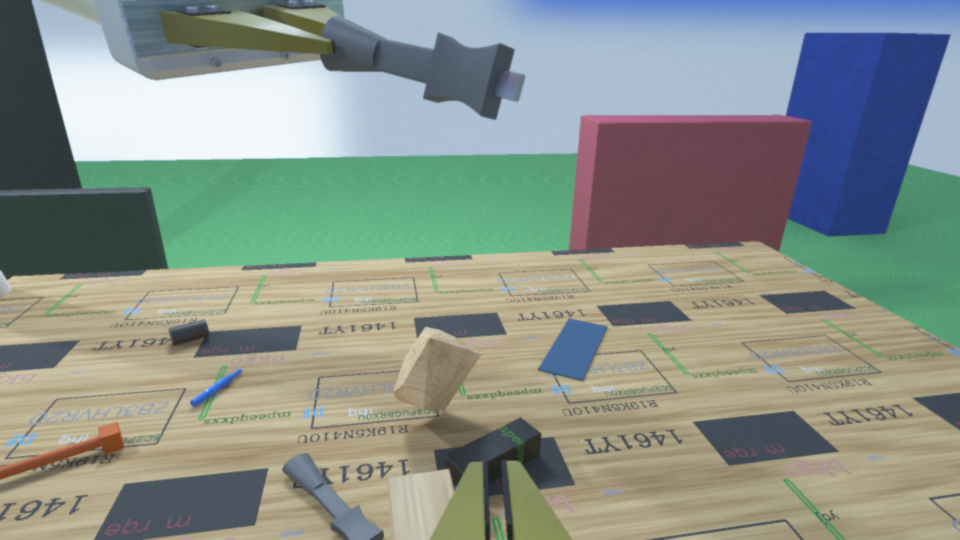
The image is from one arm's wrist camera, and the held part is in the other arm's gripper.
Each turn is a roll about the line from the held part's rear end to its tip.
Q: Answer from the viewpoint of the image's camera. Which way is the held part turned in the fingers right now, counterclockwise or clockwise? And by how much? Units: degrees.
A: 20 degrees clockwise
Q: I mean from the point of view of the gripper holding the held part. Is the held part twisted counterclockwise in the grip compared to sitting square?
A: yes
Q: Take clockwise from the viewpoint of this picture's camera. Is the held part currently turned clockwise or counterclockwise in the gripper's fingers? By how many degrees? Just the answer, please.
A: 20 degrees clockwise
